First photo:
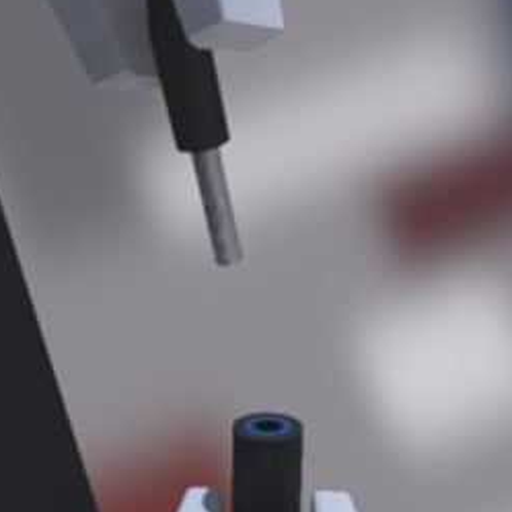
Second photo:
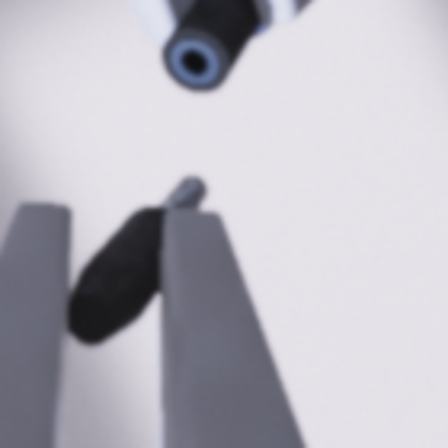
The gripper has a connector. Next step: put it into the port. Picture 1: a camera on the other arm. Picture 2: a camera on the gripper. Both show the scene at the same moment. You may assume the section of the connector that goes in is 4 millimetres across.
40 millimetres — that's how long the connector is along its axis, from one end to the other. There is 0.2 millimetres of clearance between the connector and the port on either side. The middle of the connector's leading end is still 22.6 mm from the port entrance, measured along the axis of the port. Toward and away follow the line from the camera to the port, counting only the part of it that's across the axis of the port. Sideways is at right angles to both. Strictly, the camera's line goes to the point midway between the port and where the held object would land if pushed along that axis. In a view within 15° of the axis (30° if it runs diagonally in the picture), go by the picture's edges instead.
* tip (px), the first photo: [230, 262]
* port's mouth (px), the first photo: [267, 426]
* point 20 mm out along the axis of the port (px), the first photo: [270, 290]
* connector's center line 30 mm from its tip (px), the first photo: [182, 51]
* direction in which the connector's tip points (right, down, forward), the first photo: [0.17, 0.86, 0.48]
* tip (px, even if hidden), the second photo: [194, 188]
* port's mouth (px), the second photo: [194, 62]
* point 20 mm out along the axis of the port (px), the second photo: [141, 139]
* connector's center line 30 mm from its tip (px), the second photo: [121, 279]
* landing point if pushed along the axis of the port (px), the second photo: [248, 94]
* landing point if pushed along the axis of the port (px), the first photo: [229, 409]
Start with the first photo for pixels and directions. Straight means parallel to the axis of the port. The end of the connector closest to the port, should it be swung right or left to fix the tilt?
It should be swung left.
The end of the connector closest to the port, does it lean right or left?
It leans right.
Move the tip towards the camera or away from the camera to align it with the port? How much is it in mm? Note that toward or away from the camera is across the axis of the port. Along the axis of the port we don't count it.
towards, 6.2 mm
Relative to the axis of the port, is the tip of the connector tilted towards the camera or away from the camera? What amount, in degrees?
away, 15 degrees
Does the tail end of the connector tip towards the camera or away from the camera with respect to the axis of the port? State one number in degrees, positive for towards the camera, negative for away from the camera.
+15
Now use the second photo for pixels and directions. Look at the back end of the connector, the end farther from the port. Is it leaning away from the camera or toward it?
Toward it
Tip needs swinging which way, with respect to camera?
Toward the camera.
